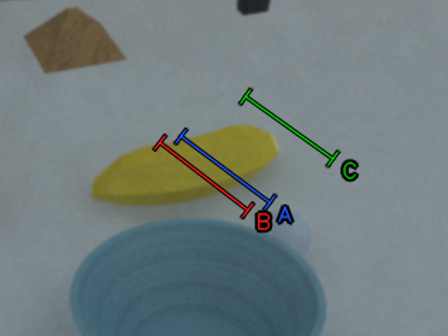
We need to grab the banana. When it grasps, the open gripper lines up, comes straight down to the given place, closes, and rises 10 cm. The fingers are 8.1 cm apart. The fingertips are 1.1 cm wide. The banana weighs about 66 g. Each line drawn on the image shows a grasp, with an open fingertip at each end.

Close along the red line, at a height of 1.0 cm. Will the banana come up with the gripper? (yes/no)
yes
